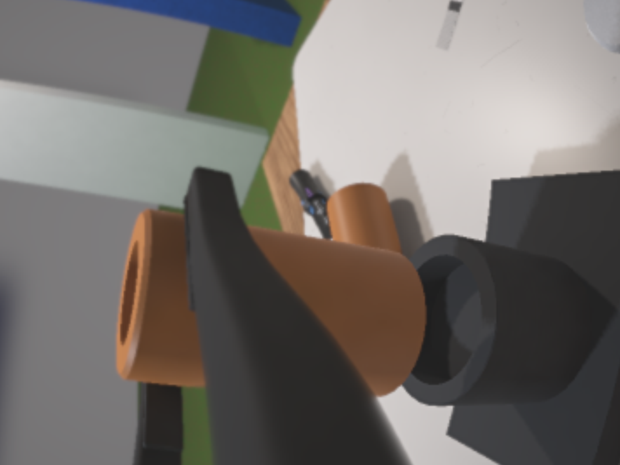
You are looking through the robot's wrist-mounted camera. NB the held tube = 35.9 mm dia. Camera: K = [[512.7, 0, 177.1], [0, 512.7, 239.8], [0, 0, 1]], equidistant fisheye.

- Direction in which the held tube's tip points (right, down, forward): [0.97, 0.15, 0.19]
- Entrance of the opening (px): [436, 319]
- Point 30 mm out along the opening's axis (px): [350, 309]
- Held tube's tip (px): [379, 323]
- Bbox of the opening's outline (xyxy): [398, 254, 480, 384]
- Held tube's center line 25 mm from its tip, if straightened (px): [288, 313]
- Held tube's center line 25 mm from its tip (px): [288, 313]
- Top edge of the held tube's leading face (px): [387, 251]

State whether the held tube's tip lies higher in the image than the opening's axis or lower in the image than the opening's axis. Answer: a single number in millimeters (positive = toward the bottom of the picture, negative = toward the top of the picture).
3

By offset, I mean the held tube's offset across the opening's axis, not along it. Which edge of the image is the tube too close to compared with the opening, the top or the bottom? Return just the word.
bottom
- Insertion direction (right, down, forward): [0.97, 0.15, 0.19]

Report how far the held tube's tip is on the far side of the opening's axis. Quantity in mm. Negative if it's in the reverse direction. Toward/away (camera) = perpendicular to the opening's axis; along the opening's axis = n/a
-11

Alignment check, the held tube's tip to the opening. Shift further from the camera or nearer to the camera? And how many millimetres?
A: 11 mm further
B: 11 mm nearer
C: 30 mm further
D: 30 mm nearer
A
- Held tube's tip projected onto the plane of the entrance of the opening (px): [459, 331]
